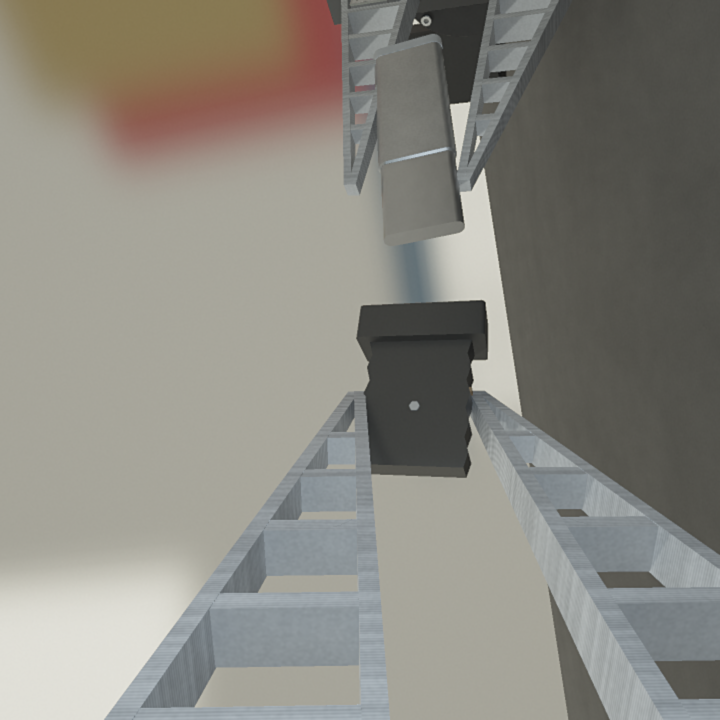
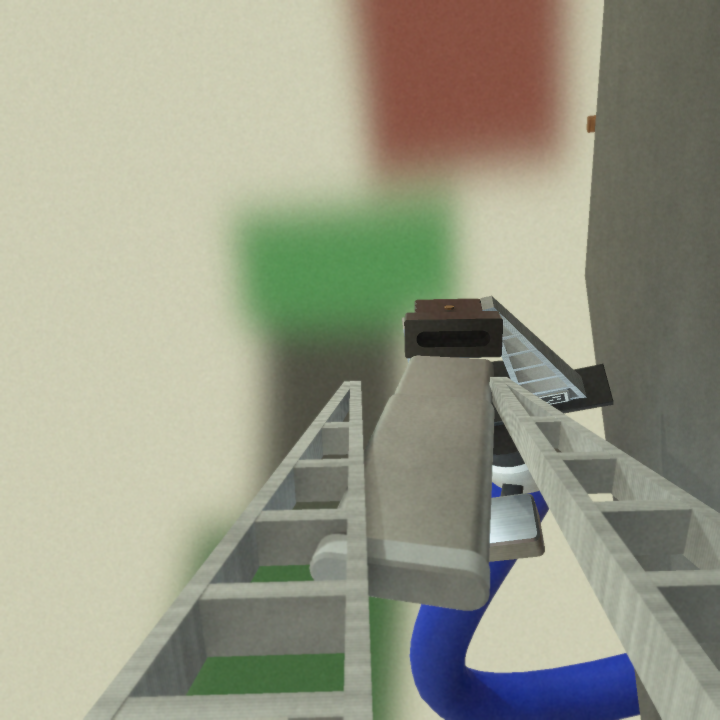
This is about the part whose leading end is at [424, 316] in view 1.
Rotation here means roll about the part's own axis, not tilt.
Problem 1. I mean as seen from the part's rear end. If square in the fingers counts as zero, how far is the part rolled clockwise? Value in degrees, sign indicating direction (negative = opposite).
-15.3
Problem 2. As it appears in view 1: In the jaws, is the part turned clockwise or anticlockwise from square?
Anticlockwise
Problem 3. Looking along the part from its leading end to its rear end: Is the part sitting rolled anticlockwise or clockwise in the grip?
Clockwise
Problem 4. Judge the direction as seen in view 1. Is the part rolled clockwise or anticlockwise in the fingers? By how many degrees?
15.3° anticlockwise
